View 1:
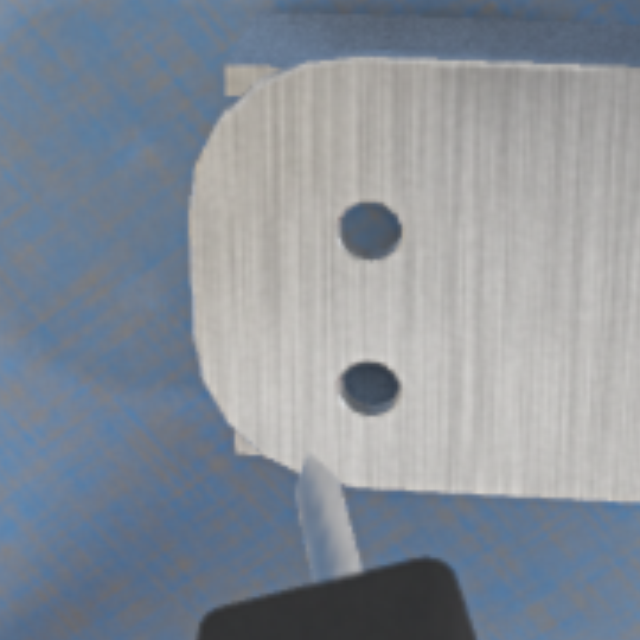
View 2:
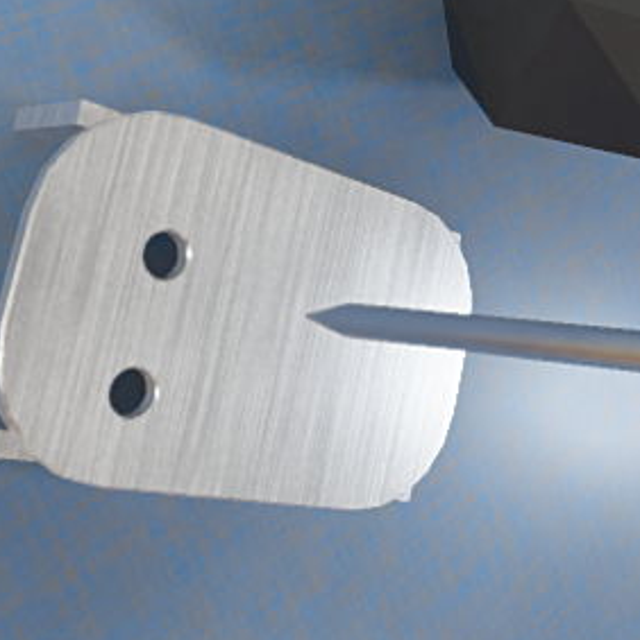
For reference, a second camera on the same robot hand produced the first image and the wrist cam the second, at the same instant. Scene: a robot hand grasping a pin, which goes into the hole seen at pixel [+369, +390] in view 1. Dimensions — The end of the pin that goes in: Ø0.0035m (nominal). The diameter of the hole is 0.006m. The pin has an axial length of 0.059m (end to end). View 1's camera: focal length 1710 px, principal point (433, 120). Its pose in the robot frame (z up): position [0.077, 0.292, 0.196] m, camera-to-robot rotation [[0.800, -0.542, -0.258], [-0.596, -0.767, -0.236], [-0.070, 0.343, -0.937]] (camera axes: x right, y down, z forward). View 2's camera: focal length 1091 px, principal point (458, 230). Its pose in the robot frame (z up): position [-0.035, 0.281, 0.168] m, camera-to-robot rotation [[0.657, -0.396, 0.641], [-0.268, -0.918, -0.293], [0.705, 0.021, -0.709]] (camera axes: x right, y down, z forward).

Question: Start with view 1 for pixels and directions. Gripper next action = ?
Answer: Tilt the pin's rear end 14 degrees to the left and 5 degrees further from the camera, pivoting on its tip. Shift the pin 3.7 mm to the right and 11.0 mm further from the camera. Then push it straight in.
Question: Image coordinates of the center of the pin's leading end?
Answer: (310, 456)
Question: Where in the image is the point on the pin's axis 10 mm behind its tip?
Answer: (325, 523)
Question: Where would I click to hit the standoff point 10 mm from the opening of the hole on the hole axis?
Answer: (358, 443)
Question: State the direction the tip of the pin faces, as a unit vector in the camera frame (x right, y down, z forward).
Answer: [-0.18, -0.31, 0.94]
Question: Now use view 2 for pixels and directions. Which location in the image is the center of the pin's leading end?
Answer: (306, 315)
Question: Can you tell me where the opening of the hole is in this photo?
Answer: (134, 393)
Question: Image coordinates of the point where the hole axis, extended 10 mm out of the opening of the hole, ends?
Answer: (178, 404)
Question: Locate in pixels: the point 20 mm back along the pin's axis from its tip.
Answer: (482, 334)
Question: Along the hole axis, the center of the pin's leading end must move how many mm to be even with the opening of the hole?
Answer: 31.4 mm
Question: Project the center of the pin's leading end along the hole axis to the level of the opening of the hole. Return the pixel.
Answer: (146, 295)
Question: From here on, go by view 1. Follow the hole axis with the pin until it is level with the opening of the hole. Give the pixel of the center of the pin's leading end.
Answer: (355, 282)
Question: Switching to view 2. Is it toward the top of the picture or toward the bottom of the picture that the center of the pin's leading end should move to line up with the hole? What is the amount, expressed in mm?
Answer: 11.6 mm down
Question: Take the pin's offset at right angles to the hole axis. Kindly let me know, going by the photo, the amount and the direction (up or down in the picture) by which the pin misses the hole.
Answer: Up, 11.6 mm
